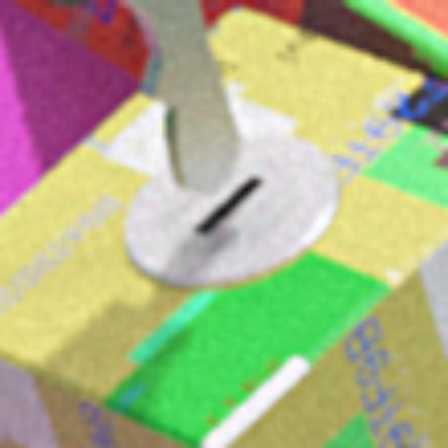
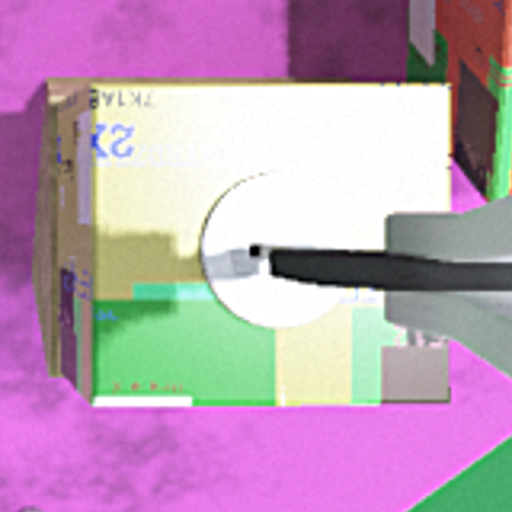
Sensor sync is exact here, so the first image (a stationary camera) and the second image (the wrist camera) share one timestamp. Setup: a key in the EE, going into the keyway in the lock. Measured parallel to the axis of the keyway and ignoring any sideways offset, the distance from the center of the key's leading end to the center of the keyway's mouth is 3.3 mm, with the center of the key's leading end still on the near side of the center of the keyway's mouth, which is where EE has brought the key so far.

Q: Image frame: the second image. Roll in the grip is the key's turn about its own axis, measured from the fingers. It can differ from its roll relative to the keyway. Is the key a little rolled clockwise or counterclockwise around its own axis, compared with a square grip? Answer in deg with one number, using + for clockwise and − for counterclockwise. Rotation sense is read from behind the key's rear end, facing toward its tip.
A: 0
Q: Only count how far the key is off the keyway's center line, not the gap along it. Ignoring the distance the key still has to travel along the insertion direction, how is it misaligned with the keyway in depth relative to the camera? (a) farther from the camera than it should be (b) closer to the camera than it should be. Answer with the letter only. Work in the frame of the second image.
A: b
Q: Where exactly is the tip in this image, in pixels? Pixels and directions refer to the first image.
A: (214, 186)
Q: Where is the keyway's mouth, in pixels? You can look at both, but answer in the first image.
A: (229, 205)
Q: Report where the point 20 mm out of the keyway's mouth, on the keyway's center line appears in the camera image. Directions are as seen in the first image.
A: (179, 58)
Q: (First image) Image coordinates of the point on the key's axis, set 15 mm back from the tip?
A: (177, 75)
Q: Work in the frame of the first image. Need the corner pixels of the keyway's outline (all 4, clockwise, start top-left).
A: (191, 229), (251, 175), (266, 181), (206, 236)
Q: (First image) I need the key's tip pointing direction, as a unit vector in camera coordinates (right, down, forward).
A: [0.36, 0.63, 0.69]
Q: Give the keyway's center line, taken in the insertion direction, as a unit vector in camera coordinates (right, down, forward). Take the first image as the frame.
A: [0.36, 0.63, 0.69]
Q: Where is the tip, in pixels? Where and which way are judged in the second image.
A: (281, 250)
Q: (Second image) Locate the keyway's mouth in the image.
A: (280, 250)
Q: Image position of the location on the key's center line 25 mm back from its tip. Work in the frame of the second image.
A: (345, 258)
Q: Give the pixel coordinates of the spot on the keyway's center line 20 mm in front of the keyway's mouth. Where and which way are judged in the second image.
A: (328, 256)
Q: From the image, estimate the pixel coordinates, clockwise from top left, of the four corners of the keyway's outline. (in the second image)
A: (249, 242), (311, 242), (311, 257), (249, 257)
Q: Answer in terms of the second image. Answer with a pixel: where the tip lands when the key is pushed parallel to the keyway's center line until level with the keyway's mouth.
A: (274, 249)
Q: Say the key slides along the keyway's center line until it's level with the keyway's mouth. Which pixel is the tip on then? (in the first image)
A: (222, 210)
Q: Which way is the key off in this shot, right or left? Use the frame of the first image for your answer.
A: It's off to the left.
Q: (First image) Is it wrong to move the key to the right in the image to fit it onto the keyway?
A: No
